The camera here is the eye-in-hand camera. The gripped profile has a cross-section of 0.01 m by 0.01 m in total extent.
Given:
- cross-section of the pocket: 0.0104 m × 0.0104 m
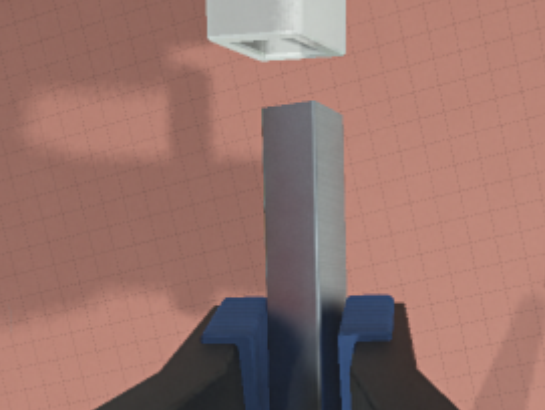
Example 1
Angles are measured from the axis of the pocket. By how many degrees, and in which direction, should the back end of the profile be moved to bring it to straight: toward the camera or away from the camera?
7°, away from the camera
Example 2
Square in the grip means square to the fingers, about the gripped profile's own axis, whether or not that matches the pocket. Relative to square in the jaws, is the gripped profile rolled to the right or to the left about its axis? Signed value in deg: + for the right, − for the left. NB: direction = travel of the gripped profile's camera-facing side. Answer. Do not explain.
-23
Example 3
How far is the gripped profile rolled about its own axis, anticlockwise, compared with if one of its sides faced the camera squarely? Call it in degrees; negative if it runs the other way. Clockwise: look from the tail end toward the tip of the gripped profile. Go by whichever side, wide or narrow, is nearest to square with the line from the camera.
+30
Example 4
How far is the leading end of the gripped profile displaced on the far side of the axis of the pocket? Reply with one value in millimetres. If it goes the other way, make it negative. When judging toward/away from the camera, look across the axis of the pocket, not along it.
-1.7
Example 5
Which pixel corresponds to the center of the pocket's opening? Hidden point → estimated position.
(278,48)
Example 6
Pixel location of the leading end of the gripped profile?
(302,112)
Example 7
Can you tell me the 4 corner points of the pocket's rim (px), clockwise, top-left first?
(232,42), (291,38), (322,53), (266,56)
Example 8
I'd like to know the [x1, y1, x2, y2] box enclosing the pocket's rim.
[232, 38, 322, 56]
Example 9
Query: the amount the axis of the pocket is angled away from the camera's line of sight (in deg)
78
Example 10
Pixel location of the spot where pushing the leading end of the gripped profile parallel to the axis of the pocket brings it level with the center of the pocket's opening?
(302,47)
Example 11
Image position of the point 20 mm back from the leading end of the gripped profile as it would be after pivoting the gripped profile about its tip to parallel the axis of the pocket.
(303,238)
